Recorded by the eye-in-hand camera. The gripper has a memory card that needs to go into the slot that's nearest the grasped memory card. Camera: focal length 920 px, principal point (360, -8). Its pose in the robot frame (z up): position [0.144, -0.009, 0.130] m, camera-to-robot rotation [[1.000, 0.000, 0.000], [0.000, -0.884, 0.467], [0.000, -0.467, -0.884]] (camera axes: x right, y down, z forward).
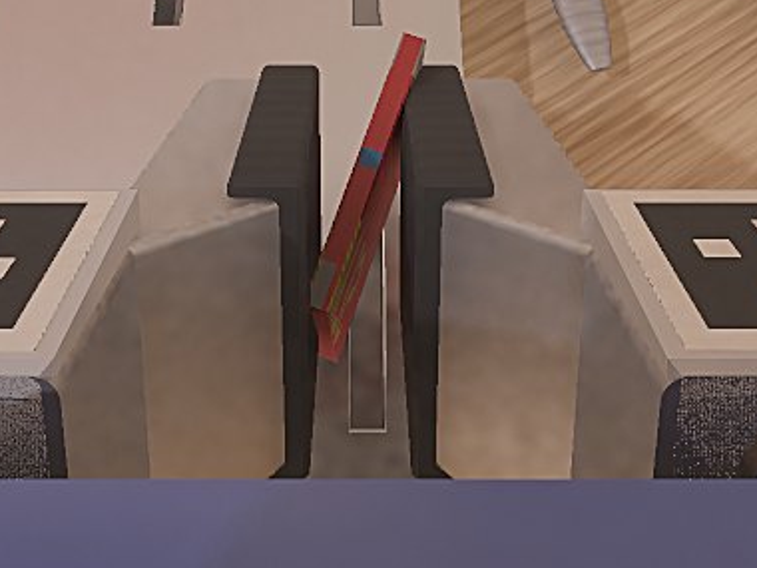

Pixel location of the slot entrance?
(367, 305)
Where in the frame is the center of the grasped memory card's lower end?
(366, 250)
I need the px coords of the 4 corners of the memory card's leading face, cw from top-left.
(392, 148), (409, 154), (337, 363), (318, 355)
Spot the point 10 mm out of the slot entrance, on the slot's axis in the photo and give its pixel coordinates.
(367, 289)
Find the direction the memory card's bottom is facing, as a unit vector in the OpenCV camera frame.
[0.00, 0.47, 0.88]
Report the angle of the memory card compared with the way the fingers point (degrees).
43°
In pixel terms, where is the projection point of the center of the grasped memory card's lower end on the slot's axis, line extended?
(367, 296)
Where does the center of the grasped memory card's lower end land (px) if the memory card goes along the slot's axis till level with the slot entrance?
(366, 261)
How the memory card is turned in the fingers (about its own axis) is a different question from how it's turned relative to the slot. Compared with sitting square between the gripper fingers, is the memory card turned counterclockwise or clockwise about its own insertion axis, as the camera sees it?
Clockwise
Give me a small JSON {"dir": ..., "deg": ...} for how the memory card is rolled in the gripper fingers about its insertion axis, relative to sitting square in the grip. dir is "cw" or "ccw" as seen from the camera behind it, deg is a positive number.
{"dir": "cw", "deg": 20}
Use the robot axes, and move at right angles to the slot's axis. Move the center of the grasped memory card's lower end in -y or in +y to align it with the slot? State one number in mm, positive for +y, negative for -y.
-5
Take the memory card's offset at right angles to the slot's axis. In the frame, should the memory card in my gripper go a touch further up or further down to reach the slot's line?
down
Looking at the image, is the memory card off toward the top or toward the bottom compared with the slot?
It's off toward the top of the image.
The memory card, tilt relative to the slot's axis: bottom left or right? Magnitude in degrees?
0°
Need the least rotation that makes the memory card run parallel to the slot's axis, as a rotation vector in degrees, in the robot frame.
[0, 0, 0]
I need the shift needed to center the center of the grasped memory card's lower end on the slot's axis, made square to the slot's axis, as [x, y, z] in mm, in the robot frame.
[0.1, -4.9, 0.0]
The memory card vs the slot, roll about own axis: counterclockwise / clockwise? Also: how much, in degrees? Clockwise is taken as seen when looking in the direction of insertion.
clockwise, 20°
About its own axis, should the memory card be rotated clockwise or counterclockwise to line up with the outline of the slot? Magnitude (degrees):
counterclockwise, 20°
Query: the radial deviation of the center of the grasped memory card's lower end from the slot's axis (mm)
5 mm
